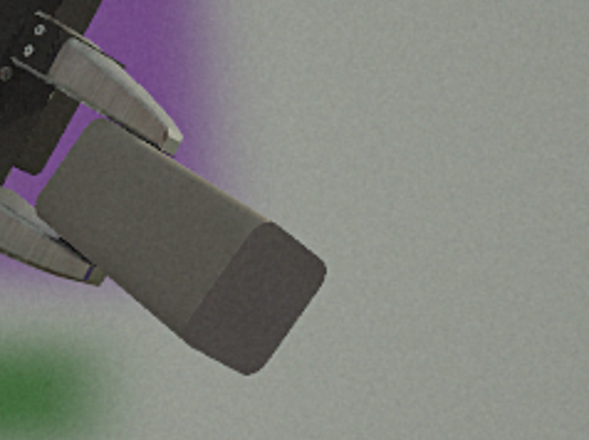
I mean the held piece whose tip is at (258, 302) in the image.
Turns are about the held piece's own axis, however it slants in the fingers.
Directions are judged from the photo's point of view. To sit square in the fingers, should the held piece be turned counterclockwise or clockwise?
Counterclockwise

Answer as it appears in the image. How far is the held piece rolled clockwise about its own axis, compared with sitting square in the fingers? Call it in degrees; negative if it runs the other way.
8

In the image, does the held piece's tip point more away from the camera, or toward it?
Toward
